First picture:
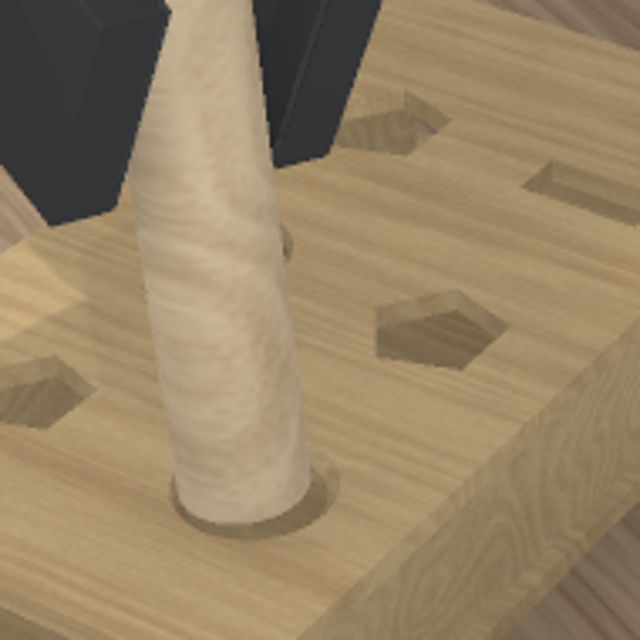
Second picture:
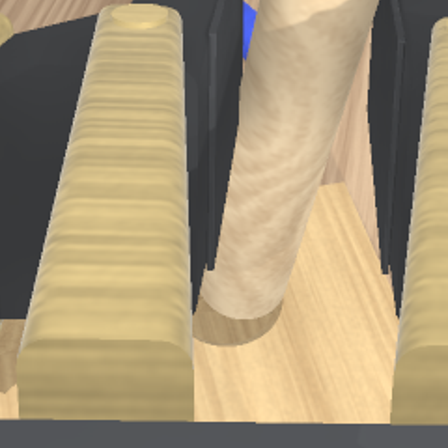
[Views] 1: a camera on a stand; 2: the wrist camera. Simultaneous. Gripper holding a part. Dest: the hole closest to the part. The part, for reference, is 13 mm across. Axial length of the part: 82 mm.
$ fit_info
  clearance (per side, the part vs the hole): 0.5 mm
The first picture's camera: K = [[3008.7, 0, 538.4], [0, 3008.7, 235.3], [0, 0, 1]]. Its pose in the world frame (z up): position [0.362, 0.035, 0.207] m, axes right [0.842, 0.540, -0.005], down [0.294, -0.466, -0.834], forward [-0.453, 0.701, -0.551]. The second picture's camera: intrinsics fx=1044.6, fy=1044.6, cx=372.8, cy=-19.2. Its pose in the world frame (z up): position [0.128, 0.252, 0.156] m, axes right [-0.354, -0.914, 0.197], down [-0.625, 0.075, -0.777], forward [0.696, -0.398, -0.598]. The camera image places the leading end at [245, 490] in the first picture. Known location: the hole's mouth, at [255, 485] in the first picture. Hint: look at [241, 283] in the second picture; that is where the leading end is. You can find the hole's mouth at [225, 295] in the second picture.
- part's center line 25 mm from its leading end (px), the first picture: [215, 276]
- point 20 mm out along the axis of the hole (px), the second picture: [242, 206]
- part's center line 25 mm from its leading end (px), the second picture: [270, 175]
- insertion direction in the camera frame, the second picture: [-0.20, 0.78, 0.60]
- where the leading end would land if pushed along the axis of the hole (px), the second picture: [240, 288]
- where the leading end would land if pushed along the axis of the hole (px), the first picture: [246, 500]
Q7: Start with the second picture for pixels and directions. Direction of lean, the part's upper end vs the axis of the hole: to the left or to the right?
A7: right
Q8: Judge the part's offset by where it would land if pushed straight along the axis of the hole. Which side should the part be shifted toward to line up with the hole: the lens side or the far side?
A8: the lens side
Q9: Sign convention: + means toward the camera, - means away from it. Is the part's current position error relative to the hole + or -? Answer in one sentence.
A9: The error is -.
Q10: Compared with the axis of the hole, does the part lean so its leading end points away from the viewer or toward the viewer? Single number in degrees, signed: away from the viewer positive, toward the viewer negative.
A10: +2
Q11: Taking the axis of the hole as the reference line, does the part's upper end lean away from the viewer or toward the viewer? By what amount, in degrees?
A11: 2° toward
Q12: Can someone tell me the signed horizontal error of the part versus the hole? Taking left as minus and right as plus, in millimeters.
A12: +1.8 mm
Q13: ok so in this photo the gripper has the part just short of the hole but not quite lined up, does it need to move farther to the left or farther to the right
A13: farther to the left
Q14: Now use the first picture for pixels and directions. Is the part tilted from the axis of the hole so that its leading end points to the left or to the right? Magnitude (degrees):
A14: 3° right
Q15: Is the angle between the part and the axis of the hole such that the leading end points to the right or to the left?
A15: right
